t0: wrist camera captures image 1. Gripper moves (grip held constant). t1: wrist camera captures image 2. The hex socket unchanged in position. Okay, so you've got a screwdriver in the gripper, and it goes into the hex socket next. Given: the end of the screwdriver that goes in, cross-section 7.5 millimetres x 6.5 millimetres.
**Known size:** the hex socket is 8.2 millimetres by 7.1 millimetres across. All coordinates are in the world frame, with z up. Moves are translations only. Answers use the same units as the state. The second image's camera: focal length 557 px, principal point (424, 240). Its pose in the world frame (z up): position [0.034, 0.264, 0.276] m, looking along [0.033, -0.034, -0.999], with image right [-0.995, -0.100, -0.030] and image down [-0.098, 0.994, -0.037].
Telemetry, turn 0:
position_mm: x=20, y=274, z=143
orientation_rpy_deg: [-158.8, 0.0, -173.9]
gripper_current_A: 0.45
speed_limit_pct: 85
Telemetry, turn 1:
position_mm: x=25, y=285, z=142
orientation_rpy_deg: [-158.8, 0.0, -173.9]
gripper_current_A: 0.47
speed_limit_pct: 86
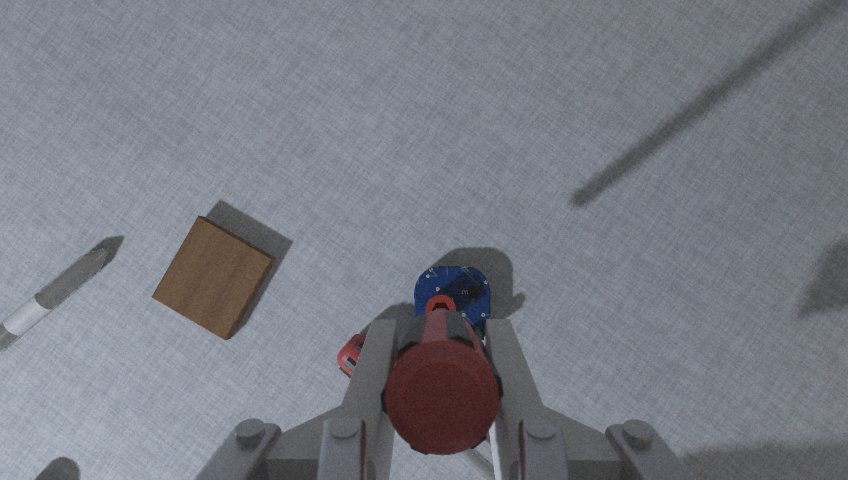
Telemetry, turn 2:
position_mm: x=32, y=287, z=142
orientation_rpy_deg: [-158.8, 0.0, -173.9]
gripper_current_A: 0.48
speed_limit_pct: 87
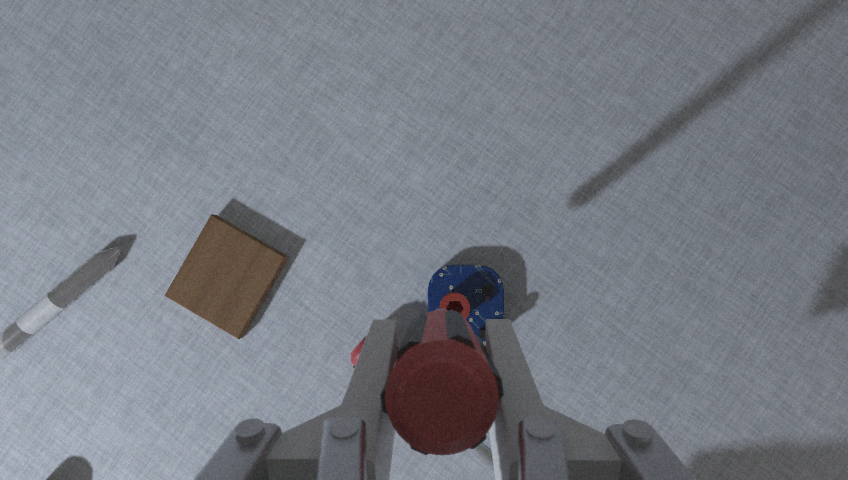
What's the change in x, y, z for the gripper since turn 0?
x=12, y=13, z=-1

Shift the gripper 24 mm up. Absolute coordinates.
x=32, y=287, z=166

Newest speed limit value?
87%
